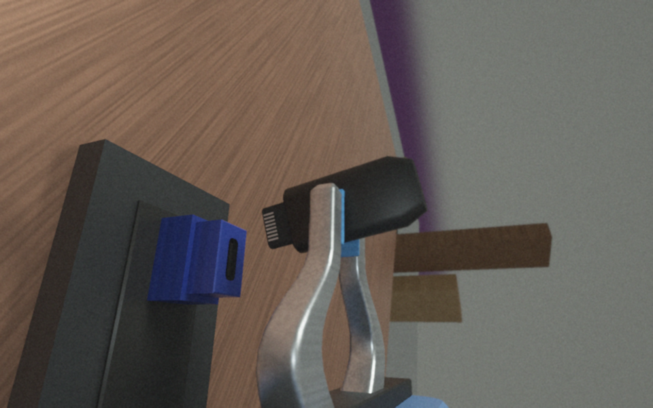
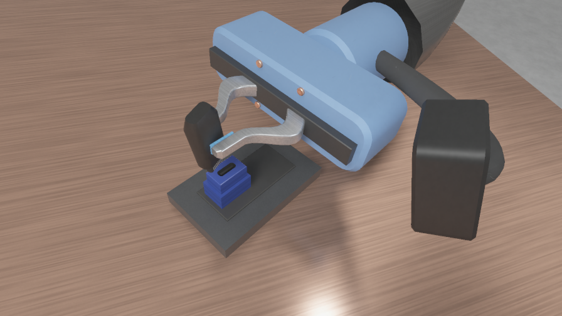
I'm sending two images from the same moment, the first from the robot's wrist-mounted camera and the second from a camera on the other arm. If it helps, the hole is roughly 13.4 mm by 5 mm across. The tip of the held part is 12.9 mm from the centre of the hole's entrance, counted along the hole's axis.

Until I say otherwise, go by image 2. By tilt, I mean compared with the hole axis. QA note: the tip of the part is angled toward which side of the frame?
Right
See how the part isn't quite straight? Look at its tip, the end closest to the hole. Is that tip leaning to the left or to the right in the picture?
Right
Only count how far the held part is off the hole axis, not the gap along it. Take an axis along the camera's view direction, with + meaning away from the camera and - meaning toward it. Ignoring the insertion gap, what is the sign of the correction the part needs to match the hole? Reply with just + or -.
+
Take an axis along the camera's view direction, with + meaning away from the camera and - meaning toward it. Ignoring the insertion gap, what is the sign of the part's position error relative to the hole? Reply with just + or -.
-
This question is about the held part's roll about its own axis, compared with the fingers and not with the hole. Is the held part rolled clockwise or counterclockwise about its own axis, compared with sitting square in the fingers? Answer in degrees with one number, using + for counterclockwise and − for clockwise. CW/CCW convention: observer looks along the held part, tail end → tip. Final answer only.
14
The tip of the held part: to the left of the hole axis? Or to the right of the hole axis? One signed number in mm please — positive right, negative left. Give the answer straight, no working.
-6.6
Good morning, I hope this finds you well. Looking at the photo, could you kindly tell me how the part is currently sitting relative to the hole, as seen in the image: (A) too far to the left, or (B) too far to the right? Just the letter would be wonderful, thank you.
A
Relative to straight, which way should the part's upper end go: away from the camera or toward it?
Its upper end should go away from the camera.
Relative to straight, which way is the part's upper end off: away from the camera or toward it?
Its upper end is off toward the camera.
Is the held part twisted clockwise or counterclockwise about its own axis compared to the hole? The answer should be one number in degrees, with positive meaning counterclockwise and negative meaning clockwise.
13
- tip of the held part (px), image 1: [268, 228]
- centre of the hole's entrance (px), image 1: [231, 259]
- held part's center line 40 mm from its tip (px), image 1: [393, 192]
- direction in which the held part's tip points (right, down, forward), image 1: [-0.91, 0.27, 0.33]
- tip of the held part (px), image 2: [215, 164]
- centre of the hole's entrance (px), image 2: [226, 169]
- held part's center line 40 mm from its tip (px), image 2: [201, 122]
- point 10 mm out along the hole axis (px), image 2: [225, 159]
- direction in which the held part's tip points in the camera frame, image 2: [-0.01, 0.53, 0.85]
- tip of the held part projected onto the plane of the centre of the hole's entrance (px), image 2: [216, 177]
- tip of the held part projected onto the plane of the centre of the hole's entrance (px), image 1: [233, 231]
